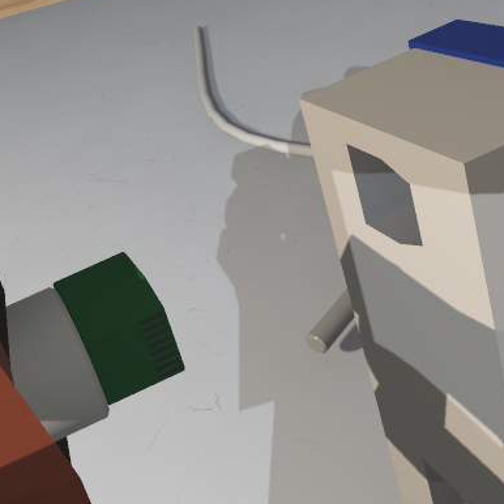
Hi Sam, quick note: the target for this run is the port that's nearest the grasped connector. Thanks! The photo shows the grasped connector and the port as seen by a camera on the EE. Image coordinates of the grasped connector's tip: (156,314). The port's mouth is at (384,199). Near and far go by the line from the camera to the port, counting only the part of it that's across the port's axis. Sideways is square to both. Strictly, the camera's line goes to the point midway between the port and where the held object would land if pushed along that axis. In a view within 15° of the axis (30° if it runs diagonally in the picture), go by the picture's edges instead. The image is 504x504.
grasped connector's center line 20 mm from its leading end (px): (29,372)
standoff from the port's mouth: 41.2 mm
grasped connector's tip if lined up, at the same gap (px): (146,307)
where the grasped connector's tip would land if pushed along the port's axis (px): (406,199)

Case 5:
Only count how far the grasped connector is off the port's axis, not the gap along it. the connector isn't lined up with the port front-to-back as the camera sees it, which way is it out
forward, toward the camera

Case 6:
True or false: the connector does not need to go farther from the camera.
False
